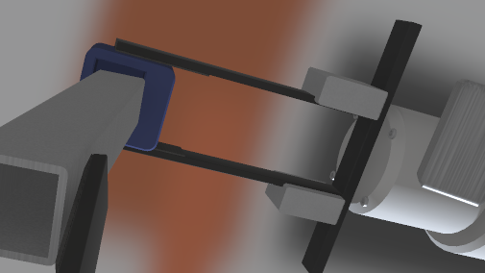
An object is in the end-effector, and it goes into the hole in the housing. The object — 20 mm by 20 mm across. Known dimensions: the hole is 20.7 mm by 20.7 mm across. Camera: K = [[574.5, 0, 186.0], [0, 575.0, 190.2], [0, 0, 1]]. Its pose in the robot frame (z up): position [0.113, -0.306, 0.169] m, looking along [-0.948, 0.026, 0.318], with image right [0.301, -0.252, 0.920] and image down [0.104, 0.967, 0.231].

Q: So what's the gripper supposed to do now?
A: Tilt the object's back end 6° right, pivoting on its tip. Roll it 5° clockwise, as seen from its back end. Move the object 1.2 mm left and 3.0 mm up in the image. Then guide it straight in.
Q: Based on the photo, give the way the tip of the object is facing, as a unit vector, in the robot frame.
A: [-0.93, -0.27, 0.26]
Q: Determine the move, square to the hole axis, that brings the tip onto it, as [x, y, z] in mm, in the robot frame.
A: [0.4, -2.4, -2.1]
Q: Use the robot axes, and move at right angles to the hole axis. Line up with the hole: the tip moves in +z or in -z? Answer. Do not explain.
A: -z
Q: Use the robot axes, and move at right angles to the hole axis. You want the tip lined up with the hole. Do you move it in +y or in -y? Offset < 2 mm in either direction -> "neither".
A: -y
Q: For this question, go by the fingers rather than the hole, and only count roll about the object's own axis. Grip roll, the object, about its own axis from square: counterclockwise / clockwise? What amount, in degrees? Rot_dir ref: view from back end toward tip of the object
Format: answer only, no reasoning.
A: Clockwise, 9°
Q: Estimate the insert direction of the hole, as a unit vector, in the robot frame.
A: [-0.95, -0.28, 0.16]
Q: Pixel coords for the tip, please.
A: (117, 97)
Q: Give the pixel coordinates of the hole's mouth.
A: (114, 90)
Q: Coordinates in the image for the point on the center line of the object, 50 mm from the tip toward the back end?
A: (96, 120)
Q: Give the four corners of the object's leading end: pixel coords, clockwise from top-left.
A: (97, 69), (145, 78), (137, 125), (90, 116)
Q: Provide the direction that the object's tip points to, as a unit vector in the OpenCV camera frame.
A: [0.03, -0.30, 0.95]
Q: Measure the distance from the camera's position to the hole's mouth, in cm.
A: 24.5 cm
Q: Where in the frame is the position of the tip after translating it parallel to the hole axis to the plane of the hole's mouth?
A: (117, 97)
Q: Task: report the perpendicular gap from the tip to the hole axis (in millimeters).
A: 3.2 mm
